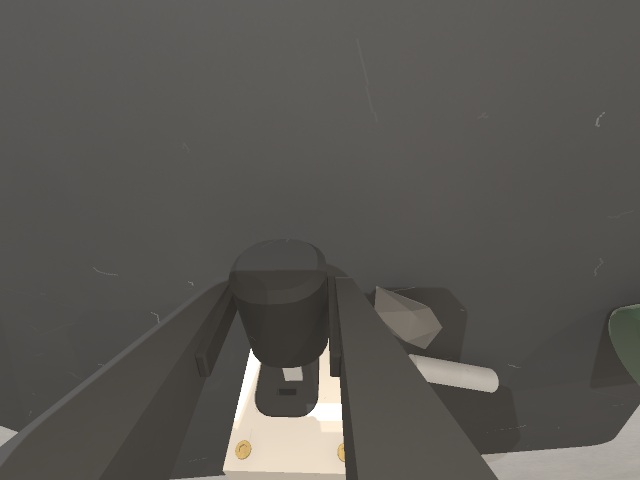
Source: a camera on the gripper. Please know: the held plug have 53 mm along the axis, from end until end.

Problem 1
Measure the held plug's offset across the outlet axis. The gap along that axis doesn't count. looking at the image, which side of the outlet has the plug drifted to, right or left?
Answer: right
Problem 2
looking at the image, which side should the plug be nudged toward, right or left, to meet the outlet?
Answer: left
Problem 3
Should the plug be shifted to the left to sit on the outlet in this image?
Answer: Yes
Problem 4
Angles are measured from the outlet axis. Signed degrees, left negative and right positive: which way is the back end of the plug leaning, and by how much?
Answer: -2°
